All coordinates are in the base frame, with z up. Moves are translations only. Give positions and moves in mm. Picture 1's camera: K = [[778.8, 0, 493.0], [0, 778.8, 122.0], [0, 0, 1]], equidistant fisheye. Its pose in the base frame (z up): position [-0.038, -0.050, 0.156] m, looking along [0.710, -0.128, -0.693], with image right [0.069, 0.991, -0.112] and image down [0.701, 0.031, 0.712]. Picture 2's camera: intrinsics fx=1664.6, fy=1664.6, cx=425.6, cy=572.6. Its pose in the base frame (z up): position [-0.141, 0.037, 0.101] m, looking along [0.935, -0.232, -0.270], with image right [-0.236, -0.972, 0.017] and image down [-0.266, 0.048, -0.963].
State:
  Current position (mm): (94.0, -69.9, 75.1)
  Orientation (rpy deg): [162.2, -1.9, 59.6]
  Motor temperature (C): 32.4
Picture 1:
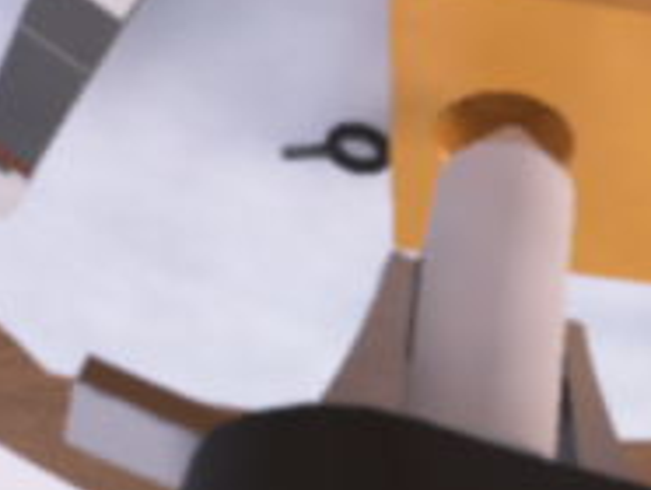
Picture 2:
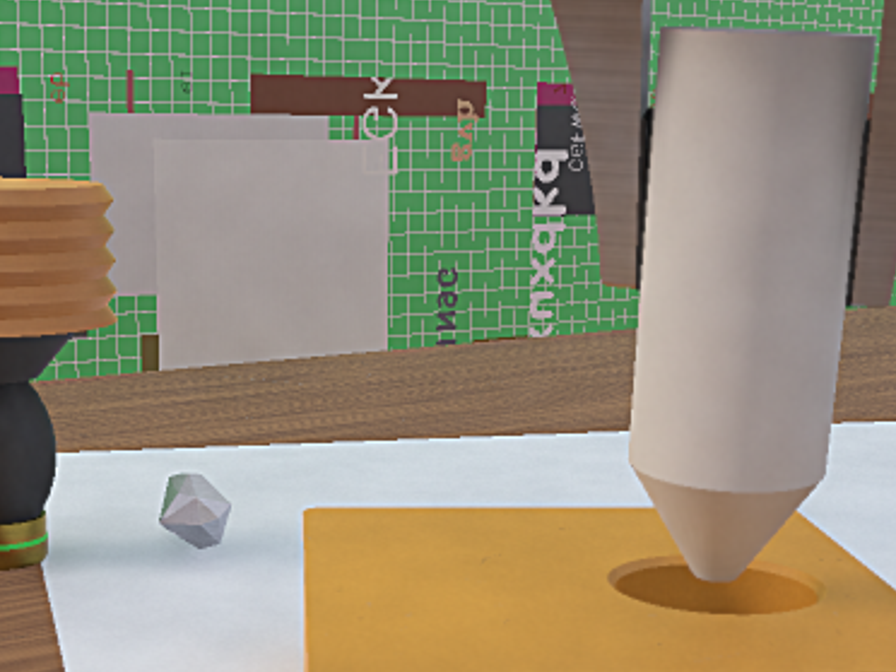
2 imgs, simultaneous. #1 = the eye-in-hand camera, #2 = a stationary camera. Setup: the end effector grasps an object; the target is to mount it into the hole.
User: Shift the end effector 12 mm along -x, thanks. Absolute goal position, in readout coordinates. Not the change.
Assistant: (82.0, -69.9, 75.1)
